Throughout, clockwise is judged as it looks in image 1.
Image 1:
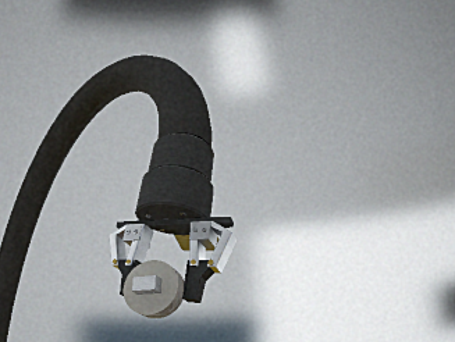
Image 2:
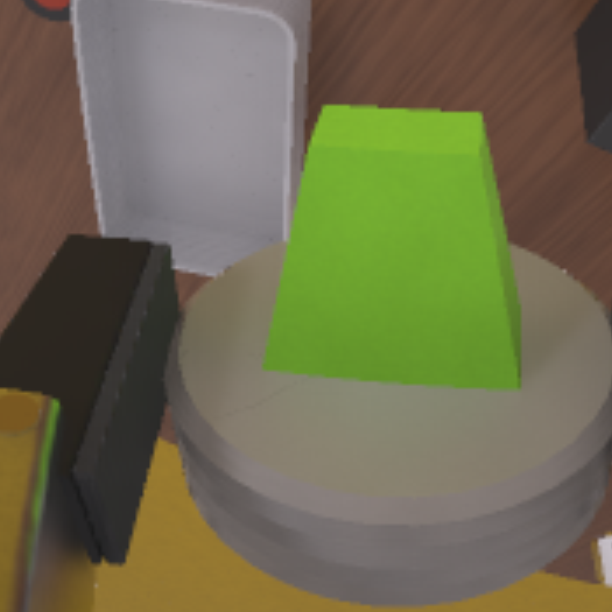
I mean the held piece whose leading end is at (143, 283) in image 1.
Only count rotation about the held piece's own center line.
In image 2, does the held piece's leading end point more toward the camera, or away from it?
away

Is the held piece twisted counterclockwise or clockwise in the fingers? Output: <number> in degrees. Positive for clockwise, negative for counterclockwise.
-6

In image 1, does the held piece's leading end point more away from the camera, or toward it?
toward

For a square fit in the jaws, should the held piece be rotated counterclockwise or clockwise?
clockwise
